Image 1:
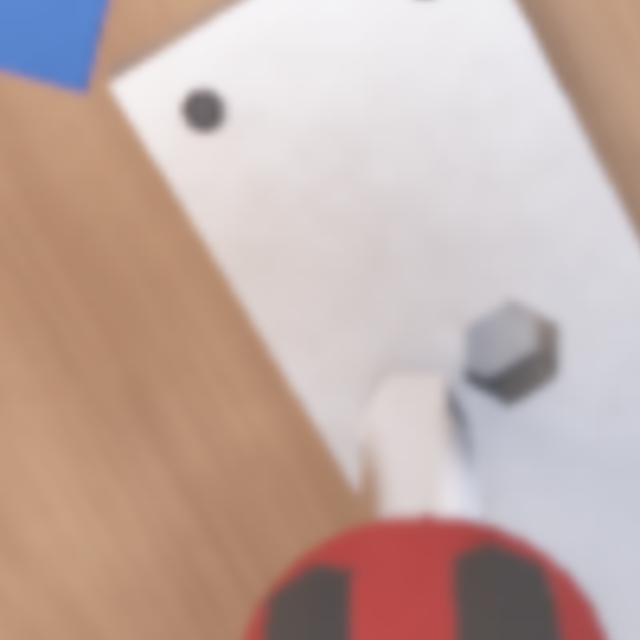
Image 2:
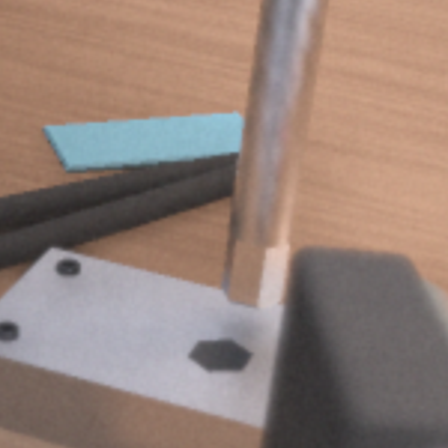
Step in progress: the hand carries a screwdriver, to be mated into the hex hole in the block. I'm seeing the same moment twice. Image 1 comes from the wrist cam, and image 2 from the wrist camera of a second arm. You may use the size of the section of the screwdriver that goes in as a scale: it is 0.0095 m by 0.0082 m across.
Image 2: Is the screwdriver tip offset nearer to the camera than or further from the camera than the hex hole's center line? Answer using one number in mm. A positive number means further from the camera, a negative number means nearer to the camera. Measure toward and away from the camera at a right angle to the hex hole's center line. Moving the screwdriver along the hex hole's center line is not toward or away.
9.6
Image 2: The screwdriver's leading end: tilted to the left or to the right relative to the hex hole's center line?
Left
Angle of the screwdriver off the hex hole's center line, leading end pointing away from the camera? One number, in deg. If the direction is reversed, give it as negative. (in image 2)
-8.9
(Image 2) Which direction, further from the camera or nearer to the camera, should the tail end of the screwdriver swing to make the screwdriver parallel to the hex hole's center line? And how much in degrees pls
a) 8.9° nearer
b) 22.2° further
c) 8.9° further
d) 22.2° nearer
a
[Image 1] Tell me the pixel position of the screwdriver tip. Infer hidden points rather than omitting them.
[415, 419]
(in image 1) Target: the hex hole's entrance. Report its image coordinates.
[511, 353]
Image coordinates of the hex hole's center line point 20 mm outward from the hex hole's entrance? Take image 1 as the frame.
[558, 409]
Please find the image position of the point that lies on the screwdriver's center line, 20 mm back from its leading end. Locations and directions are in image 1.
[418, 502]
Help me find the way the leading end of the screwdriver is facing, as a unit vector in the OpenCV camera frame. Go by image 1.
[0.00, -0.46, 0.89]
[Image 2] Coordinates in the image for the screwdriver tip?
[250, 297]
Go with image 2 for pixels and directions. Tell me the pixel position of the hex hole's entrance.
[220, 355]
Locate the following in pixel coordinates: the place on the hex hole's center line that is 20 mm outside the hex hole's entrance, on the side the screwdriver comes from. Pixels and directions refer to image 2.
[231, 235]
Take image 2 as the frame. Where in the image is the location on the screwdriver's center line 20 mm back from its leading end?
[269, 171]
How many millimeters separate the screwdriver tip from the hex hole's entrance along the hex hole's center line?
4.5 mm
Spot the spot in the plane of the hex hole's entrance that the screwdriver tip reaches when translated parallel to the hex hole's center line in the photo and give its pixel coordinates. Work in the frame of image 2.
[247, 323]
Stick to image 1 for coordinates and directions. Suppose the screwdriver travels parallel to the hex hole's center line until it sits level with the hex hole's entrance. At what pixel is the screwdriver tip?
[407, 406]
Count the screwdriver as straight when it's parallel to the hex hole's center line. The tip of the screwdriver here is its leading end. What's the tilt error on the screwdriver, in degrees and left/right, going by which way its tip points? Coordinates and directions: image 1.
8.1° right
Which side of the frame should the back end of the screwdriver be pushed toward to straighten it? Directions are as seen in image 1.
Right
